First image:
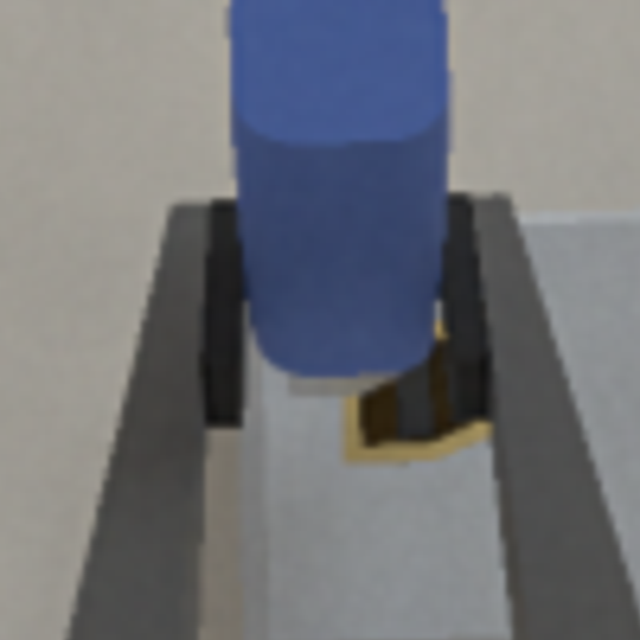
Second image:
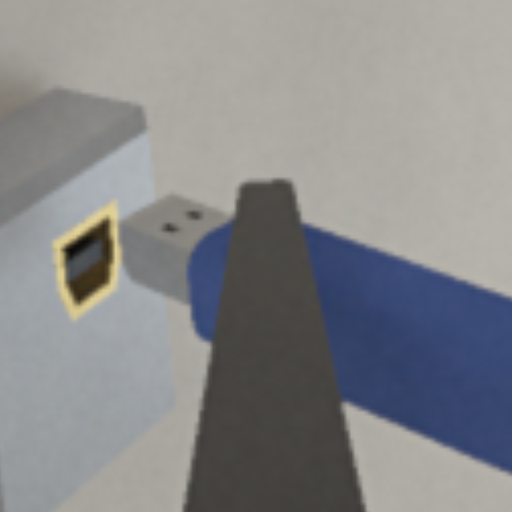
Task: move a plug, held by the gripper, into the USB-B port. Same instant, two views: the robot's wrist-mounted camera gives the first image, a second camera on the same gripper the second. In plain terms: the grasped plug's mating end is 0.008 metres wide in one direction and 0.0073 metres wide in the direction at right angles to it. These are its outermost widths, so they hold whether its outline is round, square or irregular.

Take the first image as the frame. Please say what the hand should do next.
Tilt the plug's back end 9.3° away from the camera, pivoting on its tip. Move the plug 5 mm right. Then guide it straight in.
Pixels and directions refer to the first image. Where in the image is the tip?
(343, 336)
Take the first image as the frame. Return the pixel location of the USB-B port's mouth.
(414, 387)
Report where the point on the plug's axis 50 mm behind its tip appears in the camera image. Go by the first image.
(338, 55)
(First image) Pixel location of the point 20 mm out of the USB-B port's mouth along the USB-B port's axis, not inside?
(415, 250)
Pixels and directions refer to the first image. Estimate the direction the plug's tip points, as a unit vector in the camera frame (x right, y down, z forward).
[0.05, 0.50, 0.86]
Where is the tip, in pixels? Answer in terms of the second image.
(145, 238)
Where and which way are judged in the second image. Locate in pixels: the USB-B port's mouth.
(89, 262)
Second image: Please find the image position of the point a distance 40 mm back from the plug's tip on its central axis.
(458, 363)
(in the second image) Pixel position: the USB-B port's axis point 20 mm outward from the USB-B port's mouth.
(245, 306)
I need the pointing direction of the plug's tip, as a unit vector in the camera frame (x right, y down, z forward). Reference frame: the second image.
[-0.71, -0.15, 0.69]
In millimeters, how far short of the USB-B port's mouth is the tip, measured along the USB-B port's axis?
8 mm
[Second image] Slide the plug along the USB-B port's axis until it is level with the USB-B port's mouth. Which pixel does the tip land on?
(85, 222)
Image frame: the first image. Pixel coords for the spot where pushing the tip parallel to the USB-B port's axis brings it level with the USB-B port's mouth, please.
(344, 389)
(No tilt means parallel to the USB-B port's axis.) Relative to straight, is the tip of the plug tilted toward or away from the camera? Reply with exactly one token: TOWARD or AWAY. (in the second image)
AWAY
